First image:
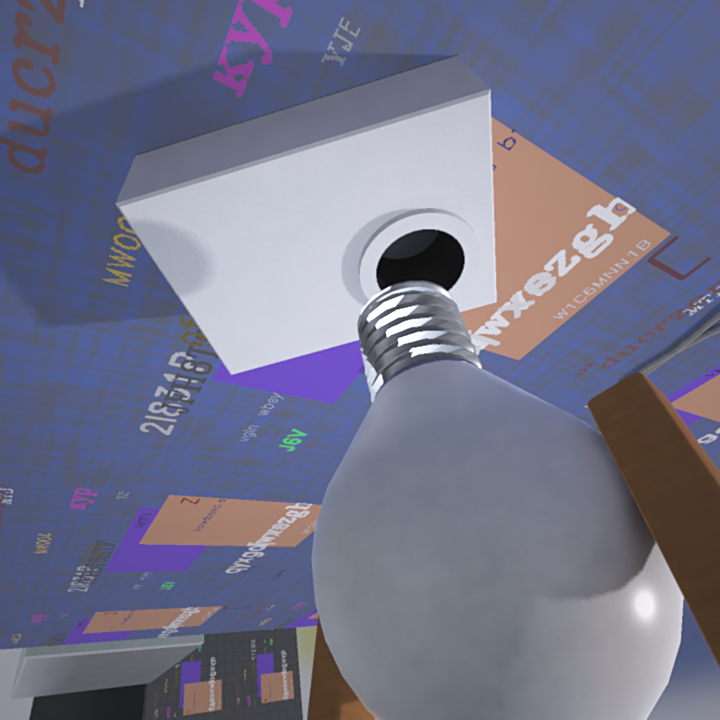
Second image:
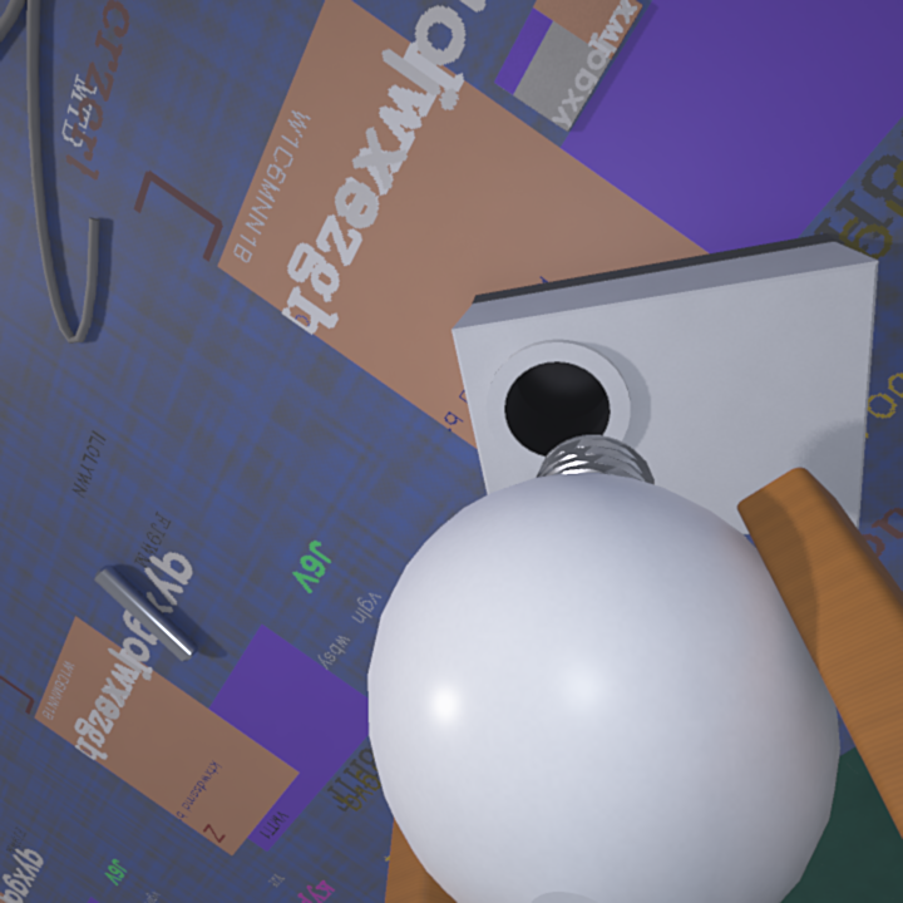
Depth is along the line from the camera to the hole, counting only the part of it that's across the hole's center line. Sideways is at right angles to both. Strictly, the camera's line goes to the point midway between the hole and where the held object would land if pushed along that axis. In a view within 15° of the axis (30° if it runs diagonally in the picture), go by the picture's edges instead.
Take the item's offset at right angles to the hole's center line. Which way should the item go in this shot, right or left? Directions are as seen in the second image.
It should go left.
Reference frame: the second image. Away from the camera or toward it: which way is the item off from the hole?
away
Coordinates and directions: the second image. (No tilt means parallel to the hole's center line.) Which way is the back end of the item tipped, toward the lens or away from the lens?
Toward the lens
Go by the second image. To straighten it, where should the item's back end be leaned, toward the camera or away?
It should be leaned away from the camera.
